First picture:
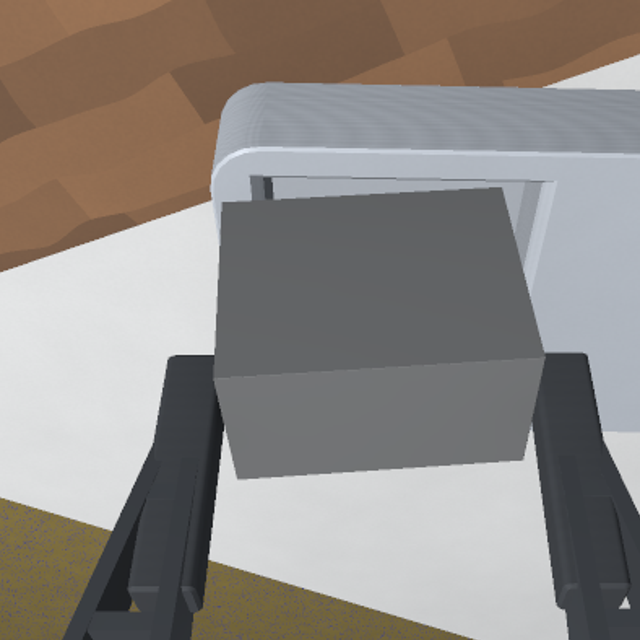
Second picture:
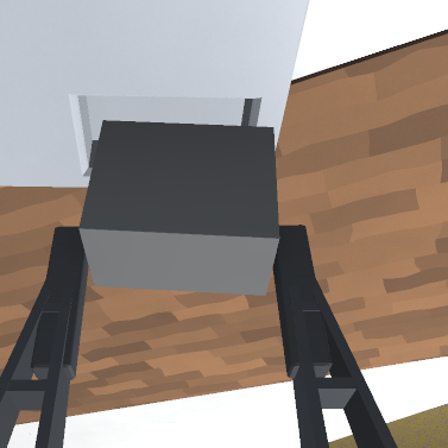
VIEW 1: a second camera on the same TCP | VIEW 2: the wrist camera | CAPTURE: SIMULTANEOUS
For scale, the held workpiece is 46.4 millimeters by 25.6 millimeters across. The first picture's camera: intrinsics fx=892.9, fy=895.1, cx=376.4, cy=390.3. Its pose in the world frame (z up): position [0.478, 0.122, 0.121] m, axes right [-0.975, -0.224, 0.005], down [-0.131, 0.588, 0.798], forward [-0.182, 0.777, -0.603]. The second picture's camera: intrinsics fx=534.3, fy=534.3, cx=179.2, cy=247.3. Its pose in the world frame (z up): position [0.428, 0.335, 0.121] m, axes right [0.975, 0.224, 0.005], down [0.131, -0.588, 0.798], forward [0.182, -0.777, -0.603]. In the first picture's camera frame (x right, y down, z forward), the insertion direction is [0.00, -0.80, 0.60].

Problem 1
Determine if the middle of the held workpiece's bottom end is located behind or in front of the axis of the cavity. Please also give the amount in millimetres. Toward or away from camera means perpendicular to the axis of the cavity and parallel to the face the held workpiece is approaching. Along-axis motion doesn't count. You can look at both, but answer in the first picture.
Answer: In front, 2.9 mm

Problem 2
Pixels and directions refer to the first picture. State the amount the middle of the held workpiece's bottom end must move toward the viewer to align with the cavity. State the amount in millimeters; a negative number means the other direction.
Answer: -2.9

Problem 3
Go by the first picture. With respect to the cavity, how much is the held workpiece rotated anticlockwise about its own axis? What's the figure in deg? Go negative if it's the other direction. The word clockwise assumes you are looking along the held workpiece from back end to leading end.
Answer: 1.9

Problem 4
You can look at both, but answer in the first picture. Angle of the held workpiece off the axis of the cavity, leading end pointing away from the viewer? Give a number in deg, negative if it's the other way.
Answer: 1.4

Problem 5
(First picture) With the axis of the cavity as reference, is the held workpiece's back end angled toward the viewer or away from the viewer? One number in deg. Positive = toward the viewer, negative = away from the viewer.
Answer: 1.4

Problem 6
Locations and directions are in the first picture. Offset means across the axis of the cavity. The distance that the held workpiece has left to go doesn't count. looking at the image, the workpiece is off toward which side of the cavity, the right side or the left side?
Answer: the left side
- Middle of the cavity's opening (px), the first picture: [399, 245]
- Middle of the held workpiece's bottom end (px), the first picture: [364, 252]
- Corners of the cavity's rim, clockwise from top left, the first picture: [262, 184], [543, 189], [519, 298], [272, 295]
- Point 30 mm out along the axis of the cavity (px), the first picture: [403, 376]
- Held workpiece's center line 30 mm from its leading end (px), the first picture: [377, 384]
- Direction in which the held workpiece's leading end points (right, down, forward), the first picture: [-0.08, -0.78, 0.62]
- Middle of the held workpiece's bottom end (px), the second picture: [187, 157]
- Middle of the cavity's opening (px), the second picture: [165, 139]
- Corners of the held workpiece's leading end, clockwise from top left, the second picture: [102, 120], [273, 126], [262, 190], [113, 183]
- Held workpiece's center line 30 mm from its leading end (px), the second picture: [180, 240]
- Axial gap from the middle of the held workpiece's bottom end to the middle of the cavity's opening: 4.4 mm
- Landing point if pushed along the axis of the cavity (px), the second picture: [187, 147]
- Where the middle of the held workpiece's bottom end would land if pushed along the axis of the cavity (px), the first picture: [364, 234]
